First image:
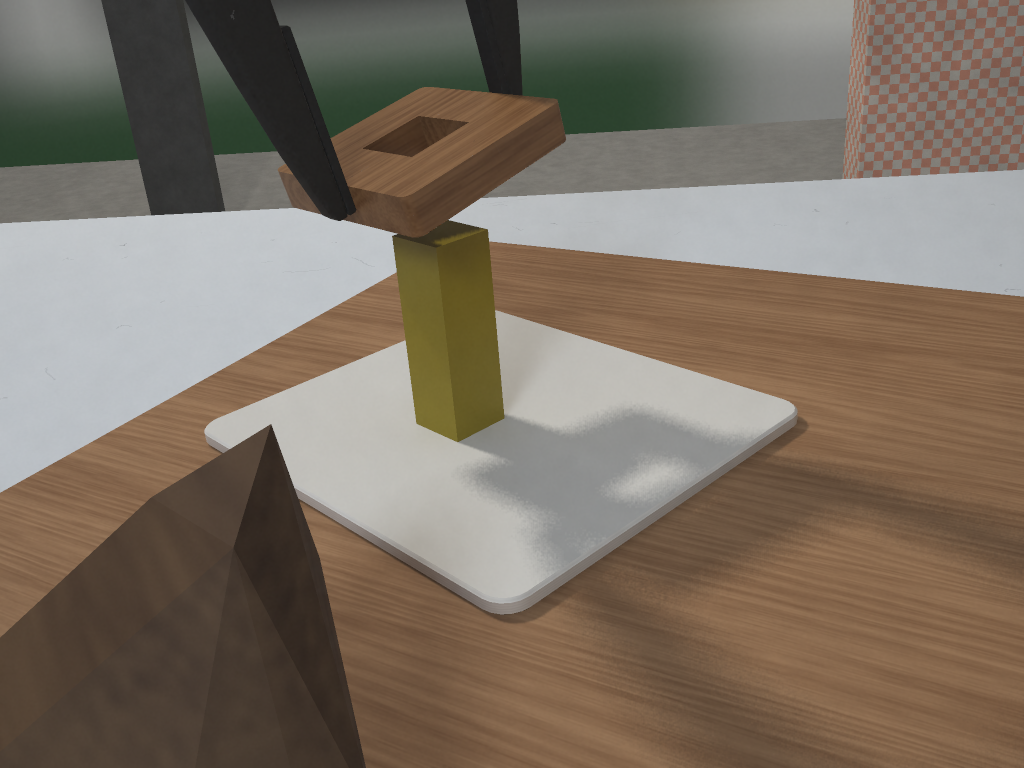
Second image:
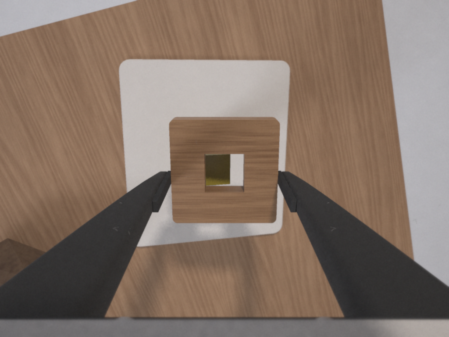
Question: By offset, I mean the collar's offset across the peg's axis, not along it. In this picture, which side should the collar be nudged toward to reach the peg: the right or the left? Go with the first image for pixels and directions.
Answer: It should be nudged toward the right.
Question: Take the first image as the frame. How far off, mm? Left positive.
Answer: 1.5 mm
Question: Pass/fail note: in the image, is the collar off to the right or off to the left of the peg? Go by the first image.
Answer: Off to the left
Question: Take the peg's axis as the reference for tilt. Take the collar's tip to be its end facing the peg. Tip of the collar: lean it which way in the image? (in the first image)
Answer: Left
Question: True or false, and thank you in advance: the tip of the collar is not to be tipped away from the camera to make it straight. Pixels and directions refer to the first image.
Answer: True
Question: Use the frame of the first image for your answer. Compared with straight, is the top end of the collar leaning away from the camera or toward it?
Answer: Toward
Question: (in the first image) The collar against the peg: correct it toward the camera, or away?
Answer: toward the camera
